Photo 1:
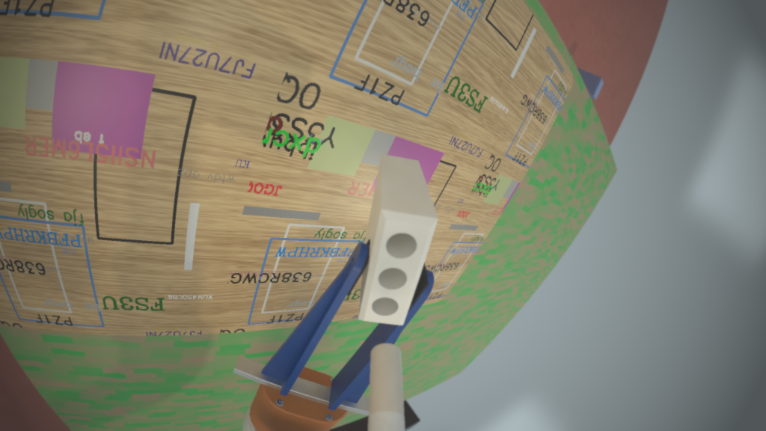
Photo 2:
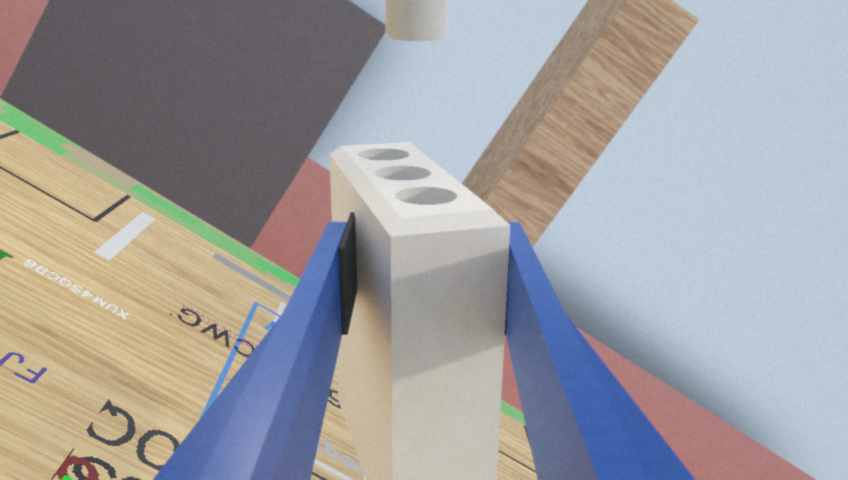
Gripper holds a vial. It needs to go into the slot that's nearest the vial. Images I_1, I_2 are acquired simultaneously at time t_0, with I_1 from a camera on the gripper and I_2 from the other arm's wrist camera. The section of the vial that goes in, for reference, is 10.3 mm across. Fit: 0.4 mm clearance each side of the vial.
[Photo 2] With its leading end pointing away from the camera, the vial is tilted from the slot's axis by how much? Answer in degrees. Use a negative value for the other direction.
0.8
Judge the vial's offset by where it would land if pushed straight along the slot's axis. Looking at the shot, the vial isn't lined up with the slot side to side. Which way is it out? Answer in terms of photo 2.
Left
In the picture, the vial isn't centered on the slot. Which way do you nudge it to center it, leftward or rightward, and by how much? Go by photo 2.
Rightward, 2 mm
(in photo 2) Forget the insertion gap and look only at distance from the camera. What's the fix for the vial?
Move it toward the camera.
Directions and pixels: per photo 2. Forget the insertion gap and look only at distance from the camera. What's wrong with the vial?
Too far from the camera.
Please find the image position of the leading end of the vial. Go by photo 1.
(386, 351)
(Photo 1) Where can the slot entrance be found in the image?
(384, 306)
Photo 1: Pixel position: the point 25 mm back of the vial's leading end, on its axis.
(386, 417)
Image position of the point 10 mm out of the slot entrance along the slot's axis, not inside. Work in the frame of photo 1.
(385, 325)
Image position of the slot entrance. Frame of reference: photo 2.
(426, 195)
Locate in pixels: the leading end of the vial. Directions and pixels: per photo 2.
(415, 38)
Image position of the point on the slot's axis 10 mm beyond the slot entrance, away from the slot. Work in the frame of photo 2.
(426, 139)
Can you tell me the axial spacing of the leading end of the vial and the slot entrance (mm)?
26 mm
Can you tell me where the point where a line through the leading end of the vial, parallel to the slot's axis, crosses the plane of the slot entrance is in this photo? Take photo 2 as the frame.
(415, 188)
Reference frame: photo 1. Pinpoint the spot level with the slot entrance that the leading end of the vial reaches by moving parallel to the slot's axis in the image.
(385, 298)
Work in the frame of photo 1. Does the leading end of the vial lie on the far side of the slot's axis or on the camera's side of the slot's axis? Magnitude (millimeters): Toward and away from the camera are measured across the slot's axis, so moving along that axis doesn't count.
Camera's side, 5 mm
